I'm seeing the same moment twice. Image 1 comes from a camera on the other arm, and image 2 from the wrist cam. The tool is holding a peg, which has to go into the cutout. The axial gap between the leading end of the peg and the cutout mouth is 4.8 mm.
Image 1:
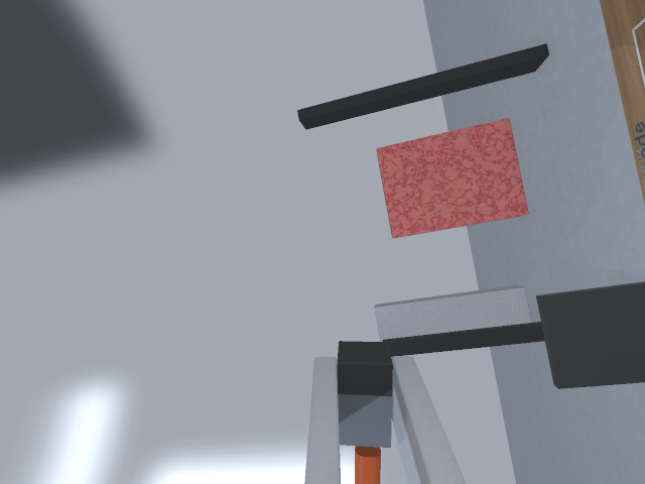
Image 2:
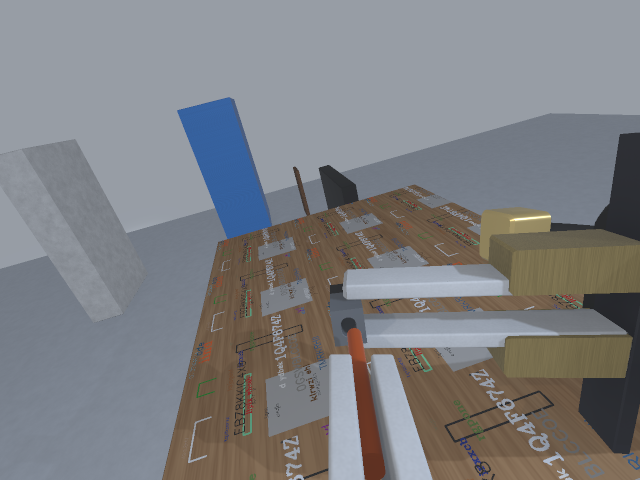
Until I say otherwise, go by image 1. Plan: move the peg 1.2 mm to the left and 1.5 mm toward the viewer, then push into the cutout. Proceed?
No. That move goes the wrong way. Move the peg 1.2 mm to the left and 1.5 mm away from the viewer. Then push it straight in.
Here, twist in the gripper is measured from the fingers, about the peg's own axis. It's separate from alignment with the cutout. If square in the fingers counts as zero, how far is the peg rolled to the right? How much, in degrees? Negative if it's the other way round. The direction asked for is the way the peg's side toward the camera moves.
-8
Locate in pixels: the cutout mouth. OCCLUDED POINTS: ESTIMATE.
[363, 430]
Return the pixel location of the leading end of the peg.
[367, 449]
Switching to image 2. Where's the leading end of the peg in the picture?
[354, 337]
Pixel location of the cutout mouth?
[348, 327]
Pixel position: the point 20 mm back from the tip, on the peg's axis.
[360, 377]
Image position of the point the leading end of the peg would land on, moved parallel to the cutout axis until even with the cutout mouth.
[353, 330]
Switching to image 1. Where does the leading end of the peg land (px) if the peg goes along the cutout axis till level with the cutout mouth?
[367, 434]
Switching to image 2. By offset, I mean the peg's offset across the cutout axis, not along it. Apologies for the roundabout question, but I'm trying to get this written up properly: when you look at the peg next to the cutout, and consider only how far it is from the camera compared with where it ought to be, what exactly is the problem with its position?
It's too far from the camera
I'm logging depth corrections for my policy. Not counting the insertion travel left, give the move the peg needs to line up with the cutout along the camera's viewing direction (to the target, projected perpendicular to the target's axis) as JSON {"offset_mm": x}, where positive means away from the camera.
{"offset_mm": -1.1}
